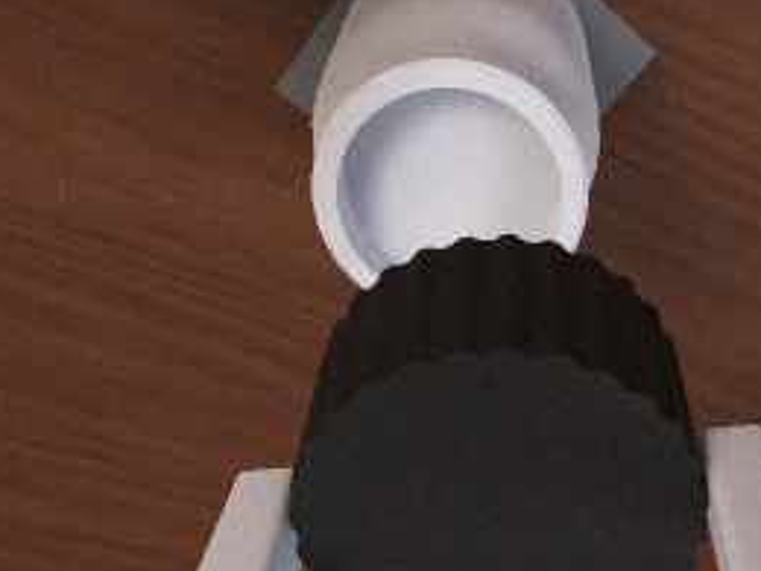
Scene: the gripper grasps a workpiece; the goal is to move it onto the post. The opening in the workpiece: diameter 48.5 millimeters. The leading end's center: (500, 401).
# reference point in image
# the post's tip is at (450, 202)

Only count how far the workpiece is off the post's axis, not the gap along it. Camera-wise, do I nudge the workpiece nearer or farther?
nearer
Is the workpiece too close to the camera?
No.
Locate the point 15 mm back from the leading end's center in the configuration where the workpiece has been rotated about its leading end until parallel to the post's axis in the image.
(499, 464)
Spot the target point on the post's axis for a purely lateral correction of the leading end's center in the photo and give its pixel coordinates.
(436, 335)
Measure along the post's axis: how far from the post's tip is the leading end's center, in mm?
43.6 mm
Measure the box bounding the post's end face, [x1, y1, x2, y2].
[317, 66, 582, 319]
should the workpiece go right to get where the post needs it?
no
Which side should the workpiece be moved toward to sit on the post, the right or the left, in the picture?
left
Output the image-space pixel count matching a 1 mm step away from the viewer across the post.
5.5
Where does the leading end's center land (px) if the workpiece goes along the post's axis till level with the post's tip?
(502, 261)
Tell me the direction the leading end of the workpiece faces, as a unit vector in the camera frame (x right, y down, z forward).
[0.01, -0.63, 0.78]
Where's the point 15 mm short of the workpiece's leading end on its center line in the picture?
(499, 464)
